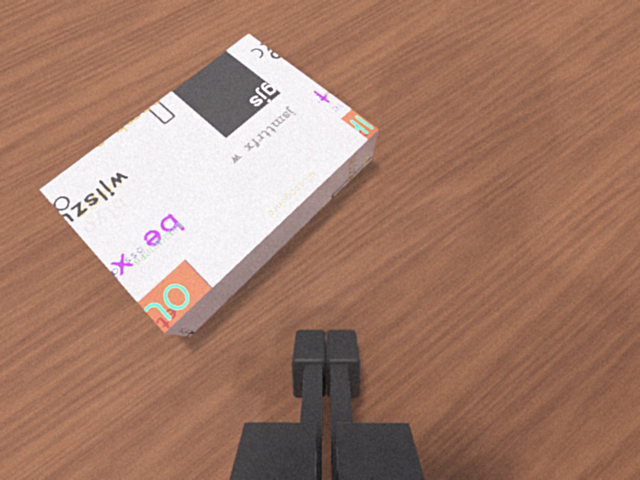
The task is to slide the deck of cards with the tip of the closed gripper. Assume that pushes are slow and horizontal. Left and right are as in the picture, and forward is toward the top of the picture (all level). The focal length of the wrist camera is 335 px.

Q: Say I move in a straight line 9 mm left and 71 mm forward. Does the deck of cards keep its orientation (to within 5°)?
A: No

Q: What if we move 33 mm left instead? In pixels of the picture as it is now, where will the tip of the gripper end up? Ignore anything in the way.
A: [224, 347]

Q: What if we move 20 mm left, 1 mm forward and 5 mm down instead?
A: [267, 345]

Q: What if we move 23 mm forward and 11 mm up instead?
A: [325, 270]
